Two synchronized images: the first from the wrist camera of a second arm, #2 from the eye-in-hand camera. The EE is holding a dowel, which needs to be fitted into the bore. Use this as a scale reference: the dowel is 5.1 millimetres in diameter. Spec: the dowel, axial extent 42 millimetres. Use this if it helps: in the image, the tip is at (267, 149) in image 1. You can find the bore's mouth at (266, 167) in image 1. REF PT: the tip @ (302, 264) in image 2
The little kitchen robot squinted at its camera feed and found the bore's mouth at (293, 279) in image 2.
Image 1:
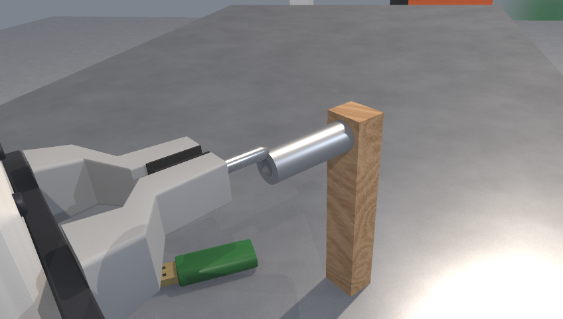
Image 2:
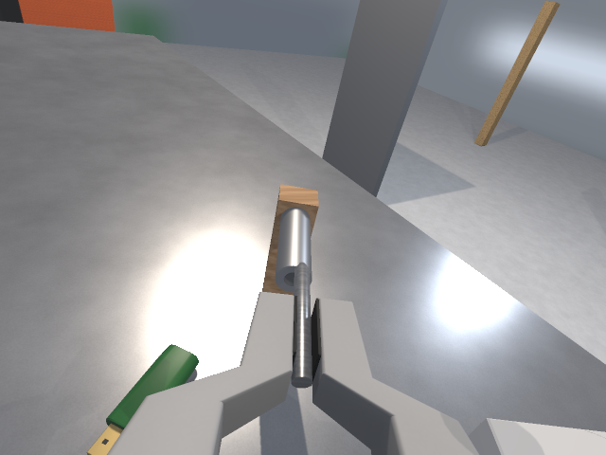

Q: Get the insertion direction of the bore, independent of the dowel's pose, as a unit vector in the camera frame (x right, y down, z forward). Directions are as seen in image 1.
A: [0.79, -0.33, 0.52]

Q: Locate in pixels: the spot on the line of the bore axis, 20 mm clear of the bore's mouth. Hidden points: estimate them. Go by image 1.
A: (217, 188)

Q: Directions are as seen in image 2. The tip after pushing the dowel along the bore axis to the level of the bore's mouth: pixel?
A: (302, 263)

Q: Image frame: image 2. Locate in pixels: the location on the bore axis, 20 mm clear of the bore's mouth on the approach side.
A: (292, 325)

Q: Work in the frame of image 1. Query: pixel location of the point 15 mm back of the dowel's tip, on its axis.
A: (230, 164)

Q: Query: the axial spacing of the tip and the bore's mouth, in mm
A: 0.1 mm

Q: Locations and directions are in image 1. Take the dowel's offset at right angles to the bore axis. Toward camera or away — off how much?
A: 5.6 mm toward the camera.

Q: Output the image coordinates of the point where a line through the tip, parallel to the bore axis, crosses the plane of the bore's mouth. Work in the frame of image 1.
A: (268, 149)

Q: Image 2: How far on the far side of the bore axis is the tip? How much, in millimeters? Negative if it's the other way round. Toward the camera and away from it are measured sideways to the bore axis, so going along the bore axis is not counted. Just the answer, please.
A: -7.3

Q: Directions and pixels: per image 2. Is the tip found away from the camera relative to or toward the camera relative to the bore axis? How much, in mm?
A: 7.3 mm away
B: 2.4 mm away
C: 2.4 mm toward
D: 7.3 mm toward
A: D
